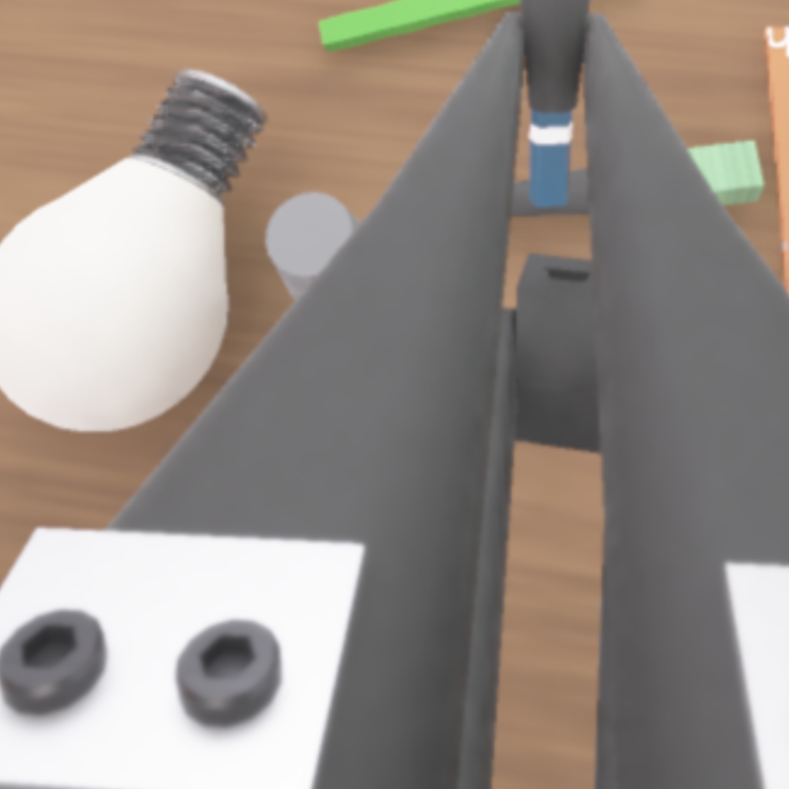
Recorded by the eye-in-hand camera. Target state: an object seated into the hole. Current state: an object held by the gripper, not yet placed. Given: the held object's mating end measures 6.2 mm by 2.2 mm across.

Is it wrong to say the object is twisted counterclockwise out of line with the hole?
No
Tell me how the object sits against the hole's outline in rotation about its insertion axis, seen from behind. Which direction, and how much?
Counterclockwise, 20 degrees
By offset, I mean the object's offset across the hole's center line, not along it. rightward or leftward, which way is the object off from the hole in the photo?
leftward
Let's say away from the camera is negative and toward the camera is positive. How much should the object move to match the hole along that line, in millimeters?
+2.7 mm
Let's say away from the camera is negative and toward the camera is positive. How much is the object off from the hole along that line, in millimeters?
-2.7 mm
